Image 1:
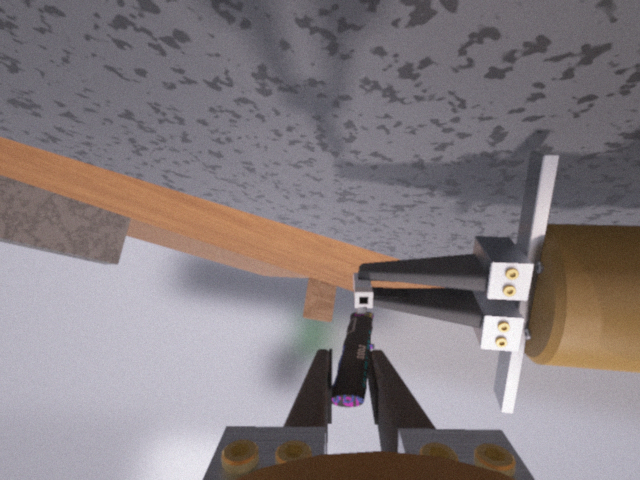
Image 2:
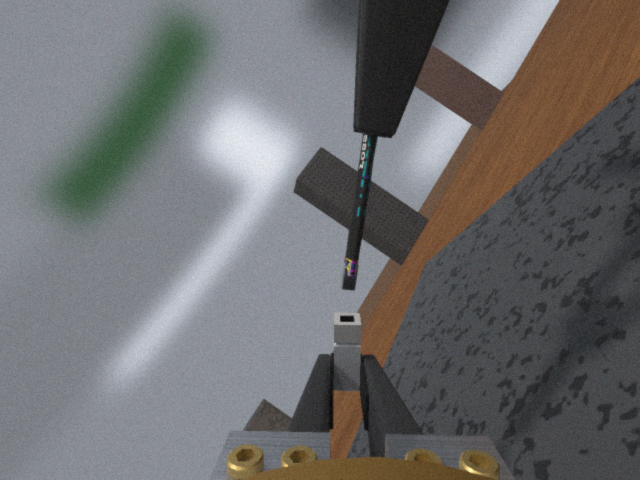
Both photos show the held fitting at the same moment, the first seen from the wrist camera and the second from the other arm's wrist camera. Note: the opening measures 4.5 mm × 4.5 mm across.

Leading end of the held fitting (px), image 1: (362, 311)
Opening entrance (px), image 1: (363, 300)
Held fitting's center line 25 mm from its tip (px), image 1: (358, 335)
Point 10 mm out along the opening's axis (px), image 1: (365, 311)
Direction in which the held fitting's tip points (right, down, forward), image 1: [0.18, -0.20, 0.96]
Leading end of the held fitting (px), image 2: (347, 288)
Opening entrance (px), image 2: (347, 318)
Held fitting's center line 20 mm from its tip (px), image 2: (356, 223)
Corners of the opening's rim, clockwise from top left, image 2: (339, 315), (353, 315), (354, 322), (340, 321)
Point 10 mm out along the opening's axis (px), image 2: (347, 288)
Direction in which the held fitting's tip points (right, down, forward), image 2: [-0.13, 0.98, 0.14]
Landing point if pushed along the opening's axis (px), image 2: (346, 317)
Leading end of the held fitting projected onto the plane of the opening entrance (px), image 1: (361, 300)
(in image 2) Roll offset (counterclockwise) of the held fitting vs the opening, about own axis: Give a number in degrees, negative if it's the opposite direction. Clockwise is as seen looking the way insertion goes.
6
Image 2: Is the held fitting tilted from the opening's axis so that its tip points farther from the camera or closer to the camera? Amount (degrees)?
7° closer
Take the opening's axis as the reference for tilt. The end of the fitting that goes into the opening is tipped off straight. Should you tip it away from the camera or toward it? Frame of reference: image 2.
away
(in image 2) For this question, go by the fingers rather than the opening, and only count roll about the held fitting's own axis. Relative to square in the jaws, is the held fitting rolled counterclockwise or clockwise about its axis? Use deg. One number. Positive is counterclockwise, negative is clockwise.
5
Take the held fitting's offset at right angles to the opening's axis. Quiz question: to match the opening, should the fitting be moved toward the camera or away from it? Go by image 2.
Toward it
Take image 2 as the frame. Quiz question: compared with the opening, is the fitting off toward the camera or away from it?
Away from it
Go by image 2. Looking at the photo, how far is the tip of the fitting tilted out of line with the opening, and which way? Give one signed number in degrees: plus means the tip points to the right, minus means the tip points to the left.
-8°
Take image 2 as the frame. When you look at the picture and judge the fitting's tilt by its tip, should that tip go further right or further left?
The tip should go further right.
